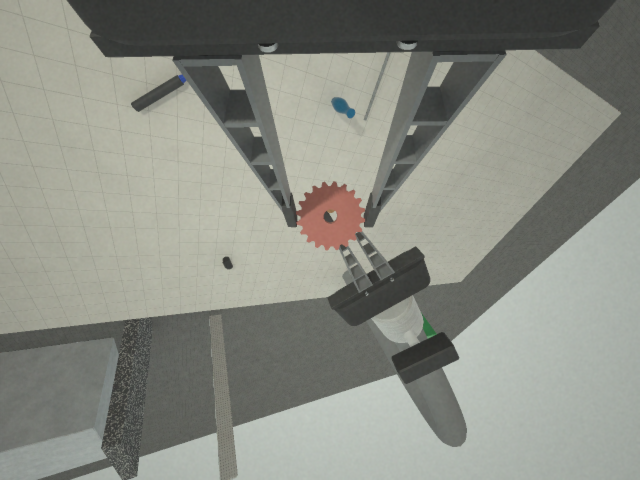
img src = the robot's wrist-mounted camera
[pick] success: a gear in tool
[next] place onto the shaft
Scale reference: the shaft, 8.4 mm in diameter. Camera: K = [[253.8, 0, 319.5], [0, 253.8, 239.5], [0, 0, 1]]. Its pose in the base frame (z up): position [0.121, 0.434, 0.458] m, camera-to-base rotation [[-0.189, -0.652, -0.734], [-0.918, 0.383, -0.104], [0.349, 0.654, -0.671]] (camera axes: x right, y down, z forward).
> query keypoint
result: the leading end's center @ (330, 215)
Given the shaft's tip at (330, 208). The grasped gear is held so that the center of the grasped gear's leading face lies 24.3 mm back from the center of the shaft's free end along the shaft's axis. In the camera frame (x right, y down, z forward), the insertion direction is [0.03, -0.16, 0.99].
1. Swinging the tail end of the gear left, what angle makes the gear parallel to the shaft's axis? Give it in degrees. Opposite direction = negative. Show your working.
Leading end at (330, 215)
10 mm back along its center line: (330, 216)
If it were straight, that would be at (330, 216)
The difference has a component of 0.3 px right
At about 1.4 px/mm, that's 0.3 / 1.4 = 0.2 mm
Its tail end leans asin(0.2 / 10) = 1° that way, so its leading end points left
Final answer: 1

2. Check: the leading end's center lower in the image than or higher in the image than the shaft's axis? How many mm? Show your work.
Leading end at (330, 215), shaft at (330, 208)
Gap along the axis ≈ 24.3 mm
Pushed straight on, it lands at (329, 213)
Its miss has a component of 5.8 px down in the image
Scale that way ≈ 1.19 px/mm
Offset = 5.8 / 1.19 = 4.9 mm
Final answer: 4.9 mm lower

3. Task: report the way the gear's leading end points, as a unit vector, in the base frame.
[-0.63, -0.17, -0.76]

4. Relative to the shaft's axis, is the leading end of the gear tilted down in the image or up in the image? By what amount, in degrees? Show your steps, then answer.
Leading end at (330, 215)
10 mm back along its center line: (330, 216)
If it were straight, that would be at (330, 216)
The difference has a component of 0.0 px up in the image
At about 1.4 px/mm, that's 0.0 / 1.4 = 0.0 mm
Its tail end leans asin(0.0 / 10) = 0° that way
Final answer: 0°

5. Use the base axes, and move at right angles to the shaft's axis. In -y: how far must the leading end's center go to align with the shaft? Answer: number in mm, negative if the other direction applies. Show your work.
Move right ≈ 0.8 mm, along [-0.17, -0.91, 0.37]
Move down in the image ≈ -4.9 mm, along [-0.76, 0.36, 0.54]
y: 0.8 × -0.91 + -4.9 × 0.36 = -2.5 mm
Final answer: 2.5

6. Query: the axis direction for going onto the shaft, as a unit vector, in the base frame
[-0.63, -0.19, -0.75]

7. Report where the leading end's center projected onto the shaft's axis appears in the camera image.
(331, 209)

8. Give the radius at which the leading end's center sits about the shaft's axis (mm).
5.0
